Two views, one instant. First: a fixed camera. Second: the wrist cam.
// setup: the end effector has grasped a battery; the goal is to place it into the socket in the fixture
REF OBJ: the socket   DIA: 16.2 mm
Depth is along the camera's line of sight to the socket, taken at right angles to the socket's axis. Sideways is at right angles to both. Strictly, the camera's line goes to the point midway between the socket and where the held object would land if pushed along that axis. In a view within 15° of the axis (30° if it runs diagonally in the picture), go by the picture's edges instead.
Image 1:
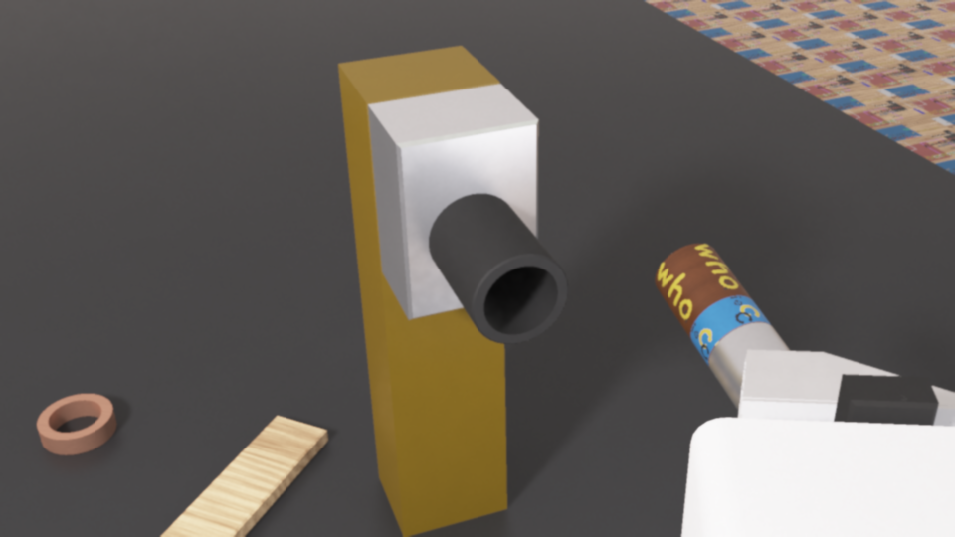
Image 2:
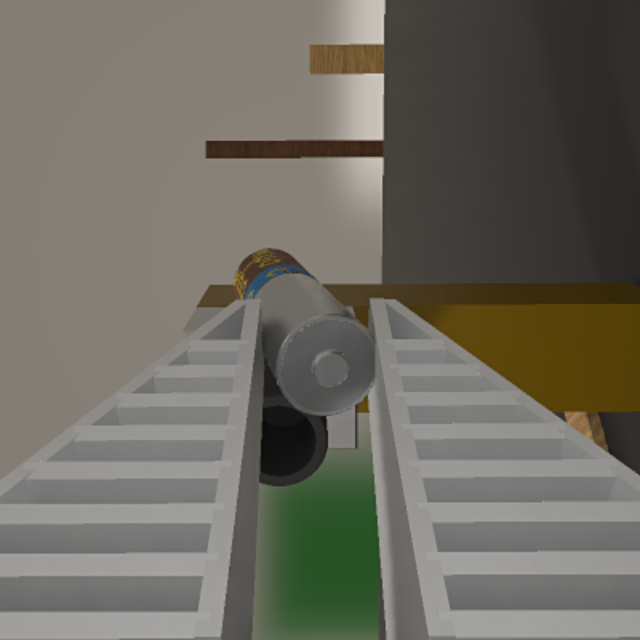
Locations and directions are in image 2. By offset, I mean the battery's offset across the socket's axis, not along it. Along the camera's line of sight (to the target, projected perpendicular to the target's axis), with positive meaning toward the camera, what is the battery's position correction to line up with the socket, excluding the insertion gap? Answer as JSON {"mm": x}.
{"mm": -35}

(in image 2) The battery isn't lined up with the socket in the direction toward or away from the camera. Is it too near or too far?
Too near

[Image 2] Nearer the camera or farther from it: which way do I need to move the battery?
Farther from it.

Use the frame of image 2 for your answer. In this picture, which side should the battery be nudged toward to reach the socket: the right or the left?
It should be nudged toward the right.

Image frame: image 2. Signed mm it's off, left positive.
6 mm

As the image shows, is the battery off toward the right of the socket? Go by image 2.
No

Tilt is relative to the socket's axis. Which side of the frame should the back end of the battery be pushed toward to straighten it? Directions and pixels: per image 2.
Left

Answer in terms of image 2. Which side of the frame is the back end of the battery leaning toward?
Right
